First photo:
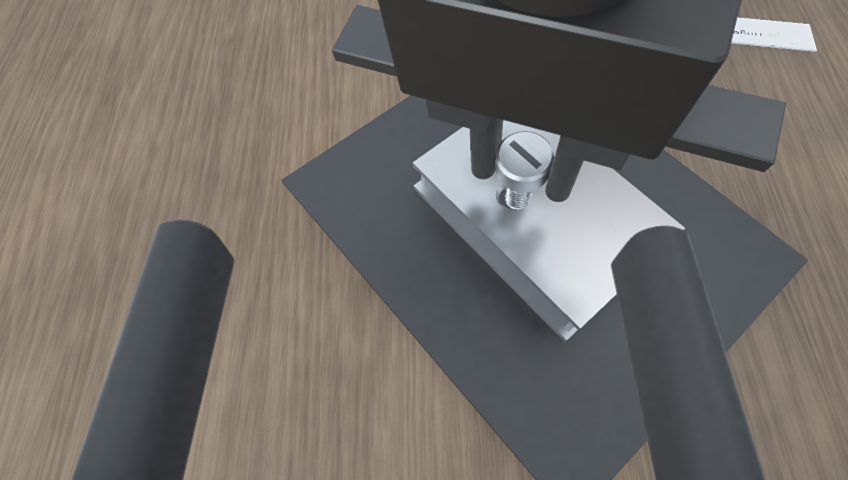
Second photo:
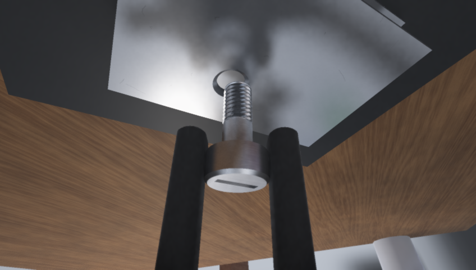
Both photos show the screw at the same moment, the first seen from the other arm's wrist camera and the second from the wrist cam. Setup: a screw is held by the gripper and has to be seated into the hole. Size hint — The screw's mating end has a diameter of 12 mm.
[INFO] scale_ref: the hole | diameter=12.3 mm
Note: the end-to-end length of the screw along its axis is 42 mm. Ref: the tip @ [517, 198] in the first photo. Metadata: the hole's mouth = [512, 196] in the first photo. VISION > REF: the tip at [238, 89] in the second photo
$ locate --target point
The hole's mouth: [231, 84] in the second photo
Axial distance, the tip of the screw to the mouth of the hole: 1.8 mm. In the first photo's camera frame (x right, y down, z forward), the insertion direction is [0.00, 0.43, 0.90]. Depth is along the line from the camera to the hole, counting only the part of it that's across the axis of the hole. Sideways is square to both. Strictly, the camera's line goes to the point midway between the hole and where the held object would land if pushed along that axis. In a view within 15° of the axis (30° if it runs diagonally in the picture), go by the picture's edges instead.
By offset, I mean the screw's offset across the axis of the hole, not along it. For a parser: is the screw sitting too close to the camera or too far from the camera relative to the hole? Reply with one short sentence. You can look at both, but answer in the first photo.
It is too close to the camera.
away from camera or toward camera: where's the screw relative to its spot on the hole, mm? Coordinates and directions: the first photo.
toward camera, 1.7 mm
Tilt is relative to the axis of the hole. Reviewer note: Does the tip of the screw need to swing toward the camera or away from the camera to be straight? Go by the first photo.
The tip needs to swing 7° toward the camera.
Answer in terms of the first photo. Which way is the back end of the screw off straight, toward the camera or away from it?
Toward the camera, by 7°.
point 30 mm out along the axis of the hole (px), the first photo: [523, 160]
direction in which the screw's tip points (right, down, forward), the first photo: [0.11, 0.34, 0.93]
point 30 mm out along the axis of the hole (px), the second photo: [234, 140]
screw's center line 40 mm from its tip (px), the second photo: [236, 178]
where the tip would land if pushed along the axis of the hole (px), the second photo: [237, 87]
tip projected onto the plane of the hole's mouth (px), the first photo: [516, 200]
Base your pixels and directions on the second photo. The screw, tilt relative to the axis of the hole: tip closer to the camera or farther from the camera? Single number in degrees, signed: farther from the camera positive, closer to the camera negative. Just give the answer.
-7
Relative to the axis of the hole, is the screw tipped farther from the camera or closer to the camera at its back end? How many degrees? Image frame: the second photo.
farther, 7 degrees
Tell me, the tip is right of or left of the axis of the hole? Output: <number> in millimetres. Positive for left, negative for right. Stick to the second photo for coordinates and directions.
-2.8
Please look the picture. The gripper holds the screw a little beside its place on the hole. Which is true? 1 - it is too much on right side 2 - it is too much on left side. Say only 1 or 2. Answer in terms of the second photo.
1
